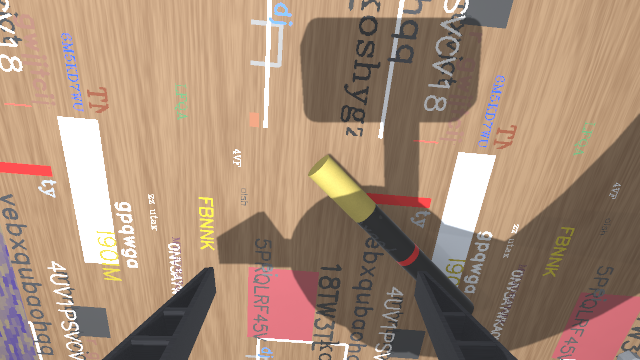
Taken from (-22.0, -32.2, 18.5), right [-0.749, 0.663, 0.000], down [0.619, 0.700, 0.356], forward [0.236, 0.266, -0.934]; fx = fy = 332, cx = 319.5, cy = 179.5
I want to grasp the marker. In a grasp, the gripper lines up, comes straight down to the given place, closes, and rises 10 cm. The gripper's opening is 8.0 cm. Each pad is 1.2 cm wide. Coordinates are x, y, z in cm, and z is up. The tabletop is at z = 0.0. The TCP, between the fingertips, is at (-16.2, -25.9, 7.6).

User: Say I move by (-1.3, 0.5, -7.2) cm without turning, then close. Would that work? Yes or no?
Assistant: Yes
